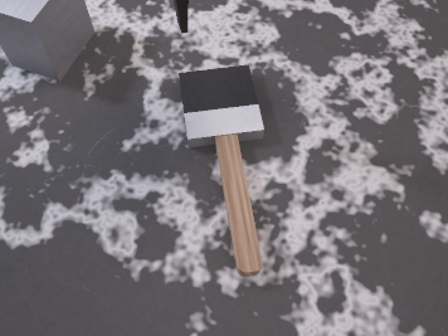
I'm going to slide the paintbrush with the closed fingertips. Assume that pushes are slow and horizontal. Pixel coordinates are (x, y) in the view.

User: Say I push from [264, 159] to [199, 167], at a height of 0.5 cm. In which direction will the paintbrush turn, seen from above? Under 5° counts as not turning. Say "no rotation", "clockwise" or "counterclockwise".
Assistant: clockwise
